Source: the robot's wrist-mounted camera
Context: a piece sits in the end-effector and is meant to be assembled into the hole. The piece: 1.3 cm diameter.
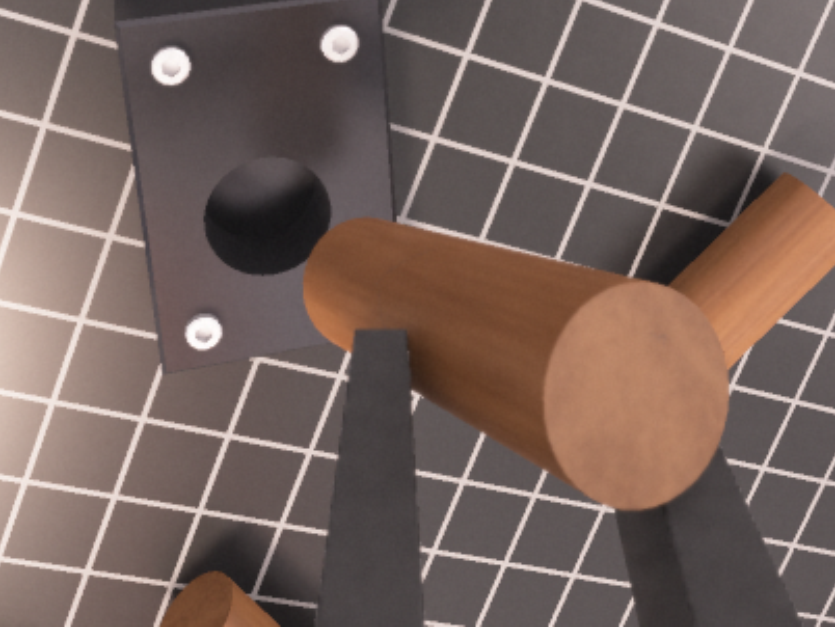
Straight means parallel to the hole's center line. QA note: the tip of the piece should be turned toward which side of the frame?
Right
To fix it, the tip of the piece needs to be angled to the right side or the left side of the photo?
It needs to be angled to the right side.
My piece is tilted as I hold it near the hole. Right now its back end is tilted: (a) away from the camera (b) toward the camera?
b
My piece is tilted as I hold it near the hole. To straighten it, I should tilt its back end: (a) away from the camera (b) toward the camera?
a
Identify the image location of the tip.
(364, 282)
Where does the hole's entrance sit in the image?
(268, 217)
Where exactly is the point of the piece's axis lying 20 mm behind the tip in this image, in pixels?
(451, 318)
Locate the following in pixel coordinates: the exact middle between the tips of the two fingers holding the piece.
(503, 366)
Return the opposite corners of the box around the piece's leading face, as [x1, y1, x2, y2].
[303, 217, 423, 349]
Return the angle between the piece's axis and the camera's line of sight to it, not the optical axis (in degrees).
23
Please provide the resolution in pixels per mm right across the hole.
8.6
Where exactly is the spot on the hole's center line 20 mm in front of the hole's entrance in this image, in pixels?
(295, 303)
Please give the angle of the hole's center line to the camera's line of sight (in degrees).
26
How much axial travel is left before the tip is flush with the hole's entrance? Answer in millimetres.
20 mm
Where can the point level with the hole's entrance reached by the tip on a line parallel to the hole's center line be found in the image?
(327, 200)
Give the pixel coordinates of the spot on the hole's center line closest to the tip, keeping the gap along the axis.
(295, 302)
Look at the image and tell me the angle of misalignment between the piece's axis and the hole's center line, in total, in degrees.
21
